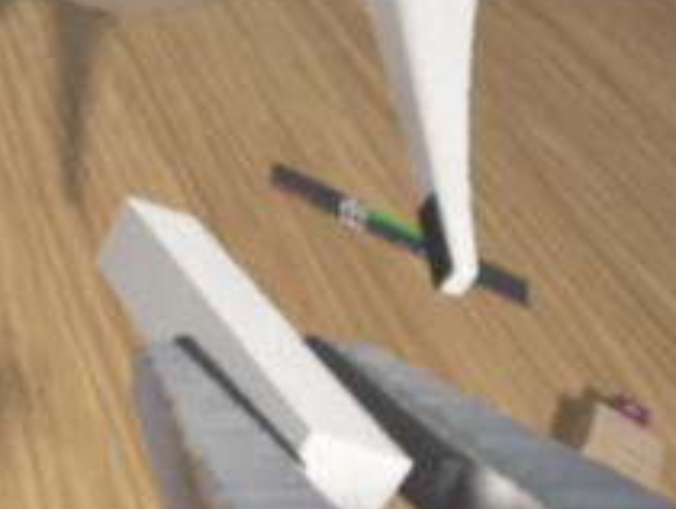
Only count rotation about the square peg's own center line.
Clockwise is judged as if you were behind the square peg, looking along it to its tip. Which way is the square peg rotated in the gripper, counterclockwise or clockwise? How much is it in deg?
18° clockwise
